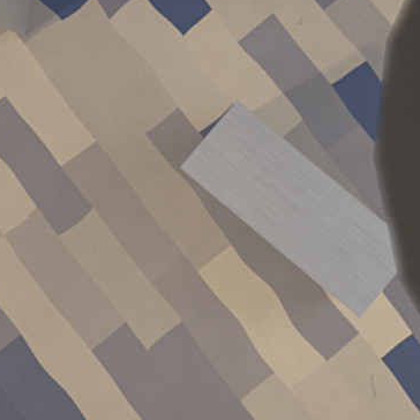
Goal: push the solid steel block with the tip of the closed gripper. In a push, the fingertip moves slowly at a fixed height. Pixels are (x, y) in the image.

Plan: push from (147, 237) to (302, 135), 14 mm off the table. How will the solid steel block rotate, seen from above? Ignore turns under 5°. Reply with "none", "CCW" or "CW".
CW
